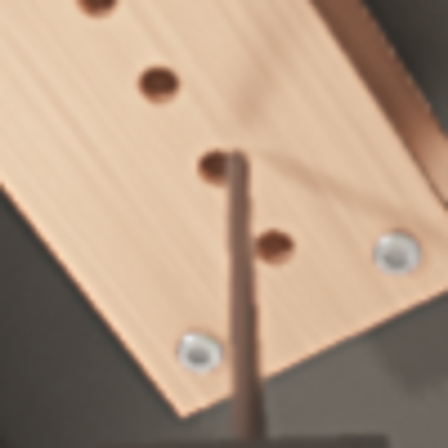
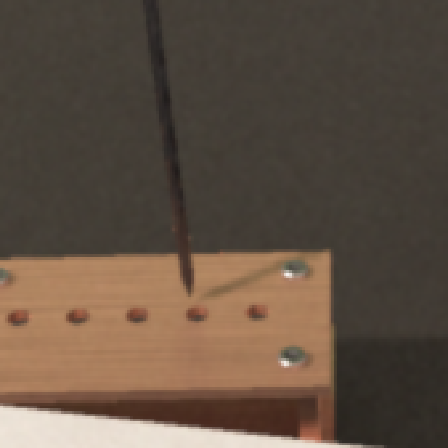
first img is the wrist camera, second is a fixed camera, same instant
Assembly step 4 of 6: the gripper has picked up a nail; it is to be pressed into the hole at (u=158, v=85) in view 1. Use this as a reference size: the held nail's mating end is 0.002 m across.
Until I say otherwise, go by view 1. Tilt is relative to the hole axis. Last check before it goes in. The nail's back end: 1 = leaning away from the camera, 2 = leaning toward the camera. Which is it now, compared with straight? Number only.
2
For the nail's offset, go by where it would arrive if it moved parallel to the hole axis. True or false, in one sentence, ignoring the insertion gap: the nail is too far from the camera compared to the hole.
True, it is too far from the camera.
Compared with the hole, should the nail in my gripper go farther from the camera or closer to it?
It should go closer to the camera.
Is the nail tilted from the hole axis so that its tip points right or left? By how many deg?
Left, 4°
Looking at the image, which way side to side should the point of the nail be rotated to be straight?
Right
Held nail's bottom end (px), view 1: (236, 148)
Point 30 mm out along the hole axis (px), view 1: (106, 277)
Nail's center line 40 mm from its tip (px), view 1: (246, 378)
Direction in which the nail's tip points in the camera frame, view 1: [-0.03, -0.34, 0.94]
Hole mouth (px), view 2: (137, 314)
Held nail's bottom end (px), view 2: (189, 296)
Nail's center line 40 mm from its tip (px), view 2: (157, 55)
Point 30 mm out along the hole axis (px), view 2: (119, 150)
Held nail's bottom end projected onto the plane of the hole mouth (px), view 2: (190, 302)
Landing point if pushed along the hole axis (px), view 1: (237, 142)
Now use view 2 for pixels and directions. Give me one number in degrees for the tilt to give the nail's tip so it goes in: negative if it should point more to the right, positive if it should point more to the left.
+2°
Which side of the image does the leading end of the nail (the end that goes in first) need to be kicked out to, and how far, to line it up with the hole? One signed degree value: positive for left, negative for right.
2°
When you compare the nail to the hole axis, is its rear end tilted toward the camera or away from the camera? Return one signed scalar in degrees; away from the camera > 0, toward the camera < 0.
9
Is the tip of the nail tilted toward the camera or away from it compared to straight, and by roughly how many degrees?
Toward the camera, 9°
